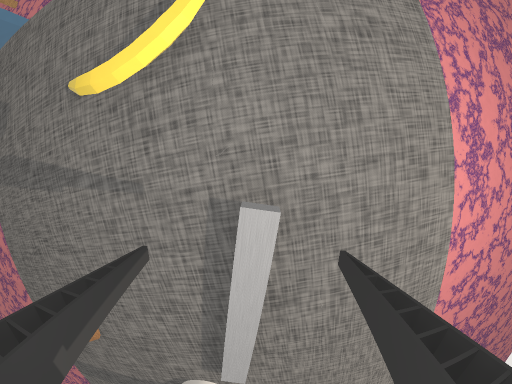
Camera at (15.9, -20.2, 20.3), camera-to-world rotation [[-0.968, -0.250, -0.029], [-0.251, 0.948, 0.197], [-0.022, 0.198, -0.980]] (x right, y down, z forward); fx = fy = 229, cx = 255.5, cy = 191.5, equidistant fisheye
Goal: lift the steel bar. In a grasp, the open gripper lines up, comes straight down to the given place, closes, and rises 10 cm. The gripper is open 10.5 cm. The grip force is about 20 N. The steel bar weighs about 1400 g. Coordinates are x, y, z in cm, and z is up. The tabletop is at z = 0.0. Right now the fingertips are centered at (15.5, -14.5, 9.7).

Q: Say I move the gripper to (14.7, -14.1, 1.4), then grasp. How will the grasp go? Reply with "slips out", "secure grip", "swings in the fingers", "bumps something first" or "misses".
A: swings in the fingers

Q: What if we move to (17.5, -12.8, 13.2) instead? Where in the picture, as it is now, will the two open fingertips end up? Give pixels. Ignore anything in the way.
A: (87, 295) and (305, 320)

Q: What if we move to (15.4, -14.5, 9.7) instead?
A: (150, 253) and (341, 258)

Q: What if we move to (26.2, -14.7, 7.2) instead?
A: (57, 192) and (163, 194)

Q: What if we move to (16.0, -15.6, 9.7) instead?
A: (142, 232) and (339, 237)
